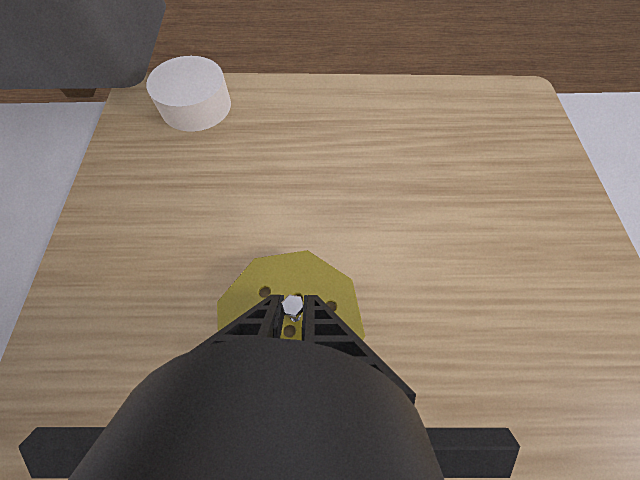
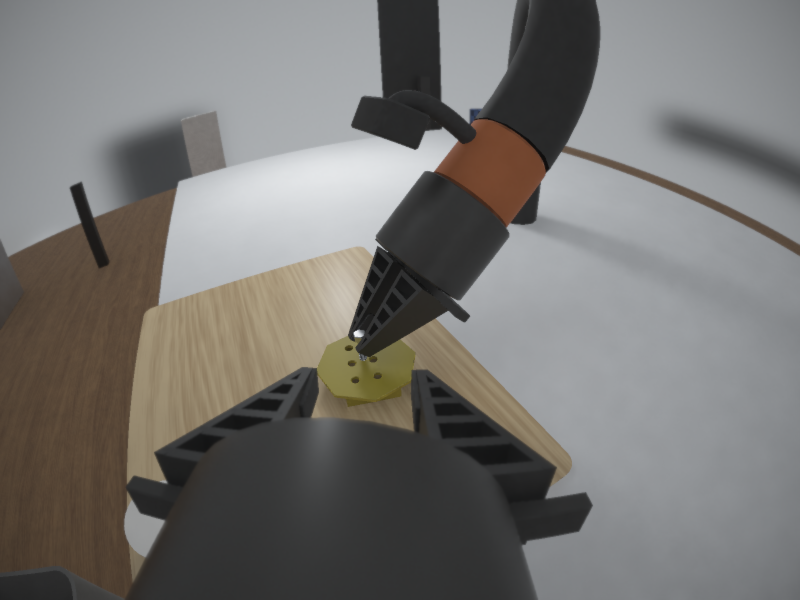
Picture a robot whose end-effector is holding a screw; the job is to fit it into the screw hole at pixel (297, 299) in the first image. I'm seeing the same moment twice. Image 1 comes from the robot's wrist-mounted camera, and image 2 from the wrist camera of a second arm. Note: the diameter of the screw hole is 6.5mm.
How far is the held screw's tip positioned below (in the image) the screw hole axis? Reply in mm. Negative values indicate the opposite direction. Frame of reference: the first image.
9.5

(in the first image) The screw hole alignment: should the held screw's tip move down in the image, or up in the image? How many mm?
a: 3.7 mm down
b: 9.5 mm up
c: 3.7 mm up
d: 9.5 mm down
b
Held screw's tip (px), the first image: (295,316)
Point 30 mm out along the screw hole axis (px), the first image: (294,282)
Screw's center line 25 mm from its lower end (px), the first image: (292,305)
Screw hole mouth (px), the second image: (352,363)
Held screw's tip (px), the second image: (363,358)
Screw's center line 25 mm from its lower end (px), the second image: (359,334)
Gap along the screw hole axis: 1.6 mm
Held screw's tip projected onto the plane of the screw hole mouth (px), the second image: (363,359)
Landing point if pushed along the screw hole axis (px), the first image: (295,316)
